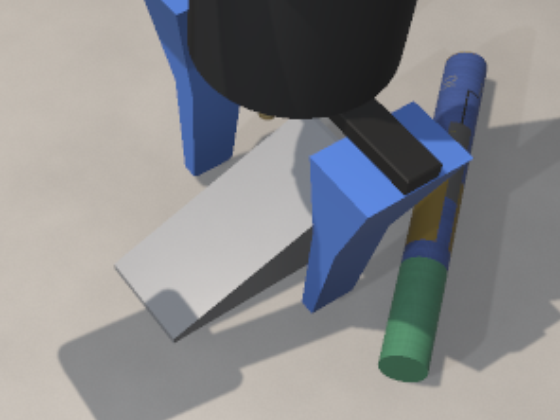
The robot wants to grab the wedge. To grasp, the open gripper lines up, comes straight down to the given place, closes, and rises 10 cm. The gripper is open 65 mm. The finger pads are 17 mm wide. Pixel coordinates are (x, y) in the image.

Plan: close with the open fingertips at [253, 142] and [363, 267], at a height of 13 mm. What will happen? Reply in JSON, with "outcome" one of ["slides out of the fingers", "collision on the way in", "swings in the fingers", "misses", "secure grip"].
{"outcome": "secure grip"}
